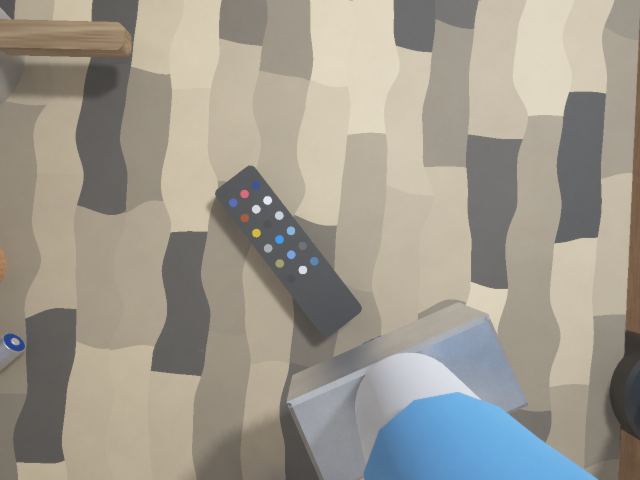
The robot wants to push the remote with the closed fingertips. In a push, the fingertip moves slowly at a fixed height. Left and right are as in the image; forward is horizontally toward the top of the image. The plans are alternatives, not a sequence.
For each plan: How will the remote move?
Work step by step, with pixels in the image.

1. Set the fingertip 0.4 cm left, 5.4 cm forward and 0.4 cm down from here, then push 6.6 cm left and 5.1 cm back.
Center of mass: [289, 250]
Path: [369, 281] to [292, 340]
Looking along the push, its line passes 6.2 cm left of the center of mass.
Pushing on the left turns it clockwise.
Answer: It slides, and turns clockwise by about 40° (seen from above).

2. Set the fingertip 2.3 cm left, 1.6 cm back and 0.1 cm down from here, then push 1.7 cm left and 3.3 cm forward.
Center of mass: [289, 250]
Path: [346, 363] to [326, 324]
Looking along the push, its line passes 0.1 cm right of the center of mass.
That leaves almost no lever to turn it.
Answer: It slides along with almost no turn.

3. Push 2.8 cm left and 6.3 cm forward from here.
Center of mass: [289, 250]
Path: [374, 345] to [341, 270]
Looking along the push, its line passes 3.4 cm right of the center of mass.
Pushing on the right turns it counterclockwise.
Answer: It slides, and turns counterclockwise by about 10° (seen from above).

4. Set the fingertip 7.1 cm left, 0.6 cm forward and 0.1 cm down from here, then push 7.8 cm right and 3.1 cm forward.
Center of mass: [289, 250]
Path: [289, 337] to [381, 301]
Looking along the push, its line passes 6.8 cm right of the center of mass.
Pushing on the right turns it counterclockwise.
Answer: It slides, and turns counterclockwise by about 30° (seen from above).

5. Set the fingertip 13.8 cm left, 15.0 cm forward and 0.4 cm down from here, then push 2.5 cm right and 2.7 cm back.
Center of mass: [289, 250]
Path: [213, 169] to [242, 200]
The line of the push goes through the center of mass.
That leaves almost no lever to turn it.
Answer: It slides along with almost no turn.

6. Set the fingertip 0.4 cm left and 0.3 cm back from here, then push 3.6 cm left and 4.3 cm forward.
Center of mass: [289, 250]
Path: [370, 348] to [327, 297]
Looking along the push, its line passes 0.1 cm left of the center of mass.
That leaves almost no lever to turn it.
Answer: It slides along with almost no turn.

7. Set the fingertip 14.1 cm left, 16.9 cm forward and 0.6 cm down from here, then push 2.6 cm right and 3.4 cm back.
Center of mass: [289, 250]
Path: [210, 148] to [240, 187]
The line of the push goes through the center of mass.
That leaves almost no lever to turn it.
Answer: It slides along with almost no turn.

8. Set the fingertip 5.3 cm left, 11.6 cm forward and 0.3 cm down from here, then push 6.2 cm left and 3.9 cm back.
Center of mass: [289, 250]
Path: [312, 207] to [239, 253]
Looking along the push, its line passes 2.1 cm right of the center of mass.
Pushing on the right turns it counterclockwise.
Answer: It slides, and turns counterclockwise by about 45° (seen from above).
